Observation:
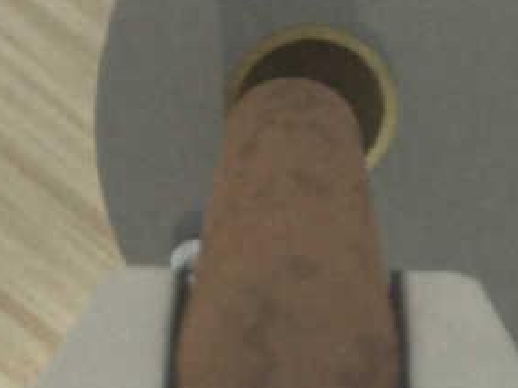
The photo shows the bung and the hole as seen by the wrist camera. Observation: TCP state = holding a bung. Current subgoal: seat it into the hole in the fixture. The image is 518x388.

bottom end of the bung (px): x=292, y=142
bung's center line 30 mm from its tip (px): x=289, y=302
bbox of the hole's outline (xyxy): [234, 38, 385, 183]
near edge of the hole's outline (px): x=294, y=40
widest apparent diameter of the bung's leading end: 137 px
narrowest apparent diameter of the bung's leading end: 127 px
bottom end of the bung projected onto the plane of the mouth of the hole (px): x=290, y=132

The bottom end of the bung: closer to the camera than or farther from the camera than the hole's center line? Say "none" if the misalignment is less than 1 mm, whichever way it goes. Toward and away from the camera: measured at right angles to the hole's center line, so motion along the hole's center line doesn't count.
farther

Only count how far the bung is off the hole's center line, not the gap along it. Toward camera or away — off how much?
2 mm away from the camera.

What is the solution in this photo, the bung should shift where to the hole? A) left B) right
B

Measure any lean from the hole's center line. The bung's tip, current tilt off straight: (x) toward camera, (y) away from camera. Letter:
x
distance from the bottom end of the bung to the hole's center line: 3 mm
